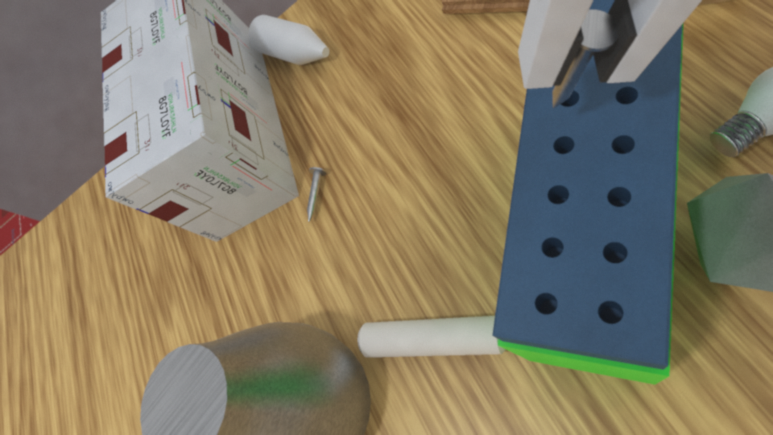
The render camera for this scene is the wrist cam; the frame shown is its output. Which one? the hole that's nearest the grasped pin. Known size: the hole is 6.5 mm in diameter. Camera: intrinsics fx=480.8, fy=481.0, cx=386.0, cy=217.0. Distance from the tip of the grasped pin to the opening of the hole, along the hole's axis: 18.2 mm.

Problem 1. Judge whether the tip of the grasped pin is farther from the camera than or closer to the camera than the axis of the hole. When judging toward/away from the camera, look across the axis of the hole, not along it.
Farther
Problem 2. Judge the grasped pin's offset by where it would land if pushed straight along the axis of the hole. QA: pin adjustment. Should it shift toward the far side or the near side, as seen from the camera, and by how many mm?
Near side, 3.3 mm
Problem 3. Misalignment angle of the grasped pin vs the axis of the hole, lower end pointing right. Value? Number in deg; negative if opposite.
-22
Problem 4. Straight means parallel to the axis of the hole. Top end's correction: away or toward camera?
away
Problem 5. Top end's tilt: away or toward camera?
toward
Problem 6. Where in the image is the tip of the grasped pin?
(554, 107)
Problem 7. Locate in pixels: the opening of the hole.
(563, 145)
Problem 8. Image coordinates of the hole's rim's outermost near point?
(565, 153)
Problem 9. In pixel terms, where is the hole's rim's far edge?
(561, 136)
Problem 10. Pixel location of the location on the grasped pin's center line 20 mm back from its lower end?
(576, 64)
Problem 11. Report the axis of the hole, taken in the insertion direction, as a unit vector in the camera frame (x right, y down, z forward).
[0.41, 0.33, 0.85]
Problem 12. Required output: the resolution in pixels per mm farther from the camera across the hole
2.7
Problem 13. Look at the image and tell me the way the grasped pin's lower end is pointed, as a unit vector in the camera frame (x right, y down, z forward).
[0.05, 0.33, 0.94]
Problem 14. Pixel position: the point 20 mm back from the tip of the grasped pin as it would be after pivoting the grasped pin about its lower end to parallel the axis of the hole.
(545, 66)
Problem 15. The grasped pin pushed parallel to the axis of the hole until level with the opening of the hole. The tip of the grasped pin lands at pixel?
(560, 136)
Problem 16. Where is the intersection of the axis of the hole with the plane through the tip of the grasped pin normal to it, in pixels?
(557, 116)
